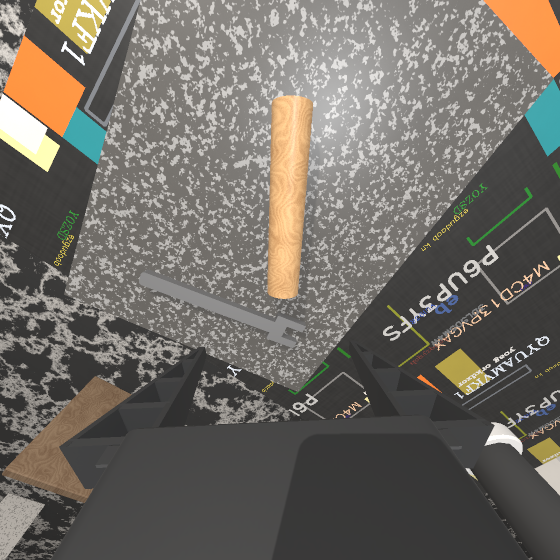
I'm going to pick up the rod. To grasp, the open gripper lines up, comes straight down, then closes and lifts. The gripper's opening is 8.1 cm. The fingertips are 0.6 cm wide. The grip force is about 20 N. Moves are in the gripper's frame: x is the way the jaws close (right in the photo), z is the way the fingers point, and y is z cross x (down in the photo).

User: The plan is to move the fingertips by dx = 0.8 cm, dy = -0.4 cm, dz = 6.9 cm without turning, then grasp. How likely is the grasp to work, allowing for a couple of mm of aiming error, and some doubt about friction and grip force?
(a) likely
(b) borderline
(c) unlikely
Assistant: c

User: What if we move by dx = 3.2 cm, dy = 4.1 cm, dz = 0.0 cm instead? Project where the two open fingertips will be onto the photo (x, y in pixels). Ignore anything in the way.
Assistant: [265, 402] and [392, 396]

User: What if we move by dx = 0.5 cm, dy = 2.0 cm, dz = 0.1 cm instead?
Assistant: [219, 377] and [353, 371]

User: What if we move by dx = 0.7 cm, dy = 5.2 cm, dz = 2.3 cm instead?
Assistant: [234, 385] and [341, 381]
